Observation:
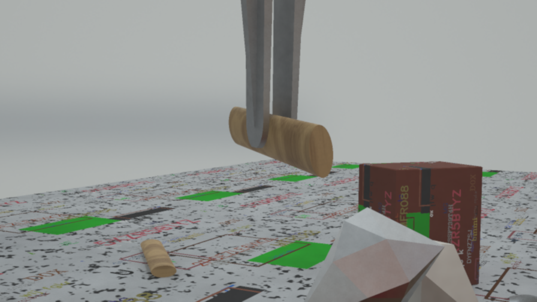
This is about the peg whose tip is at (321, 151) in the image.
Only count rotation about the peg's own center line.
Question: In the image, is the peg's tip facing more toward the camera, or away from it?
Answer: toward

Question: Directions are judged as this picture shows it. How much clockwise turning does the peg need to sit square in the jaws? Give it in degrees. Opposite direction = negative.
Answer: +9
